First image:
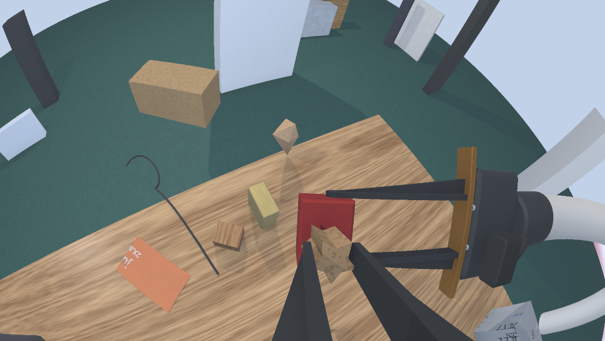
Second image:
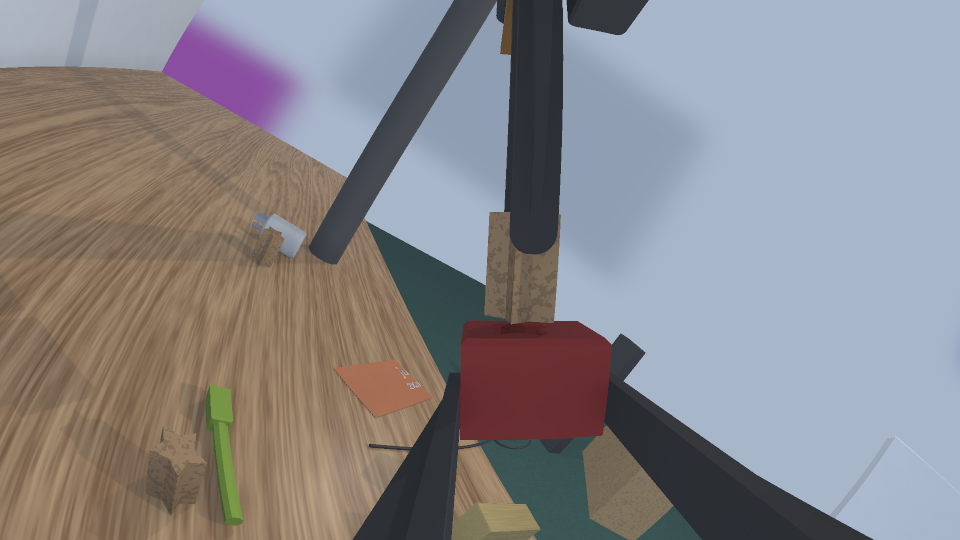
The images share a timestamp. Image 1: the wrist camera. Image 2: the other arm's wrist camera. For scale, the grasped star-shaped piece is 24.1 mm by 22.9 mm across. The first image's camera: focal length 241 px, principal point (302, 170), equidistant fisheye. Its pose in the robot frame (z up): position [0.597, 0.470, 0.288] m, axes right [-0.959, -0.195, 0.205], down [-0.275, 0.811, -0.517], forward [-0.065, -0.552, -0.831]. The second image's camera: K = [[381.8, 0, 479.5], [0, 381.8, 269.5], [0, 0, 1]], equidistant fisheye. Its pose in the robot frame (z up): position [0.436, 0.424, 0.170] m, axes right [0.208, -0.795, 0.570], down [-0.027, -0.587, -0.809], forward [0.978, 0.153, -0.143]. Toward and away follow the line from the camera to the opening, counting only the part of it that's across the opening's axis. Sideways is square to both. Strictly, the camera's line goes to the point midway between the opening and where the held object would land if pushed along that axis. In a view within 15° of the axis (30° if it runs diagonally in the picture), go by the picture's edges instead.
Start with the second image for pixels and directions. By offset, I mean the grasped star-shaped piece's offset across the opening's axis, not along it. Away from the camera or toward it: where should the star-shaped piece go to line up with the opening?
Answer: Toward it
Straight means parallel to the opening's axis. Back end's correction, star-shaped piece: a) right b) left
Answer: b
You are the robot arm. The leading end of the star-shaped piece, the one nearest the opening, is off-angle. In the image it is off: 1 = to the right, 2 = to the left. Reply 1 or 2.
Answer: 2
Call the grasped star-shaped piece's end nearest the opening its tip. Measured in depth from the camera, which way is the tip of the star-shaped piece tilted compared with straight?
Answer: Away from the camera
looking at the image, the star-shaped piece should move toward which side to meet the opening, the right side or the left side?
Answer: the left side
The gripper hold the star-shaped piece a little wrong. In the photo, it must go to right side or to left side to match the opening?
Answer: Left side
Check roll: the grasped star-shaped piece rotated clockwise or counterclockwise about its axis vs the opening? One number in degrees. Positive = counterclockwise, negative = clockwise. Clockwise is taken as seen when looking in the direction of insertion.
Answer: 15
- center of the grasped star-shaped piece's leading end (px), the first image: (321, 241)
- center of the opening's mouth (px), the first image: (325, 243)
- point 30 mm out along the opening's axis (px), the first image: (334, 261)
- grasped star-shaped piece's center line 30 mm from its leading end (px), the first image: (332, 258)
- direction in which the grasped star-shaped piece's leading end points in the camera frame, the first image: [-0.11, -0.01, 0.99]
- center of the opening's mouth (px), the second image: (515, 328)
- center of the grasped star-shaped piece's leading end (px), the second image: (521, 317)
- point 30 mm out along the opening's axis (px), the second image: (517, 238)
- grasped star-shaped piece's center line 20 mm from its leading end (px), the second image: (524, 258)
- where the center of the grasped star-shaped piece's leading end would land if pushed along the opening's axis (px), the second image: (520, 326)
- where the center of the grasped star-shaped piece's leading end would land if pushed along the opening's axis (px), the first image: (320, 239)
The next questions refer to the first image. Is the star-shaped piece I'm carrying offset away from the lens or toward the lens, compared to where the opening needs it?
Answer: It's offset toward the lens.
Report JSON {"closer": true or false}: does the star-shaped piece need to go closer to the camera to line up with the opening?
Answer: {"closer": false}
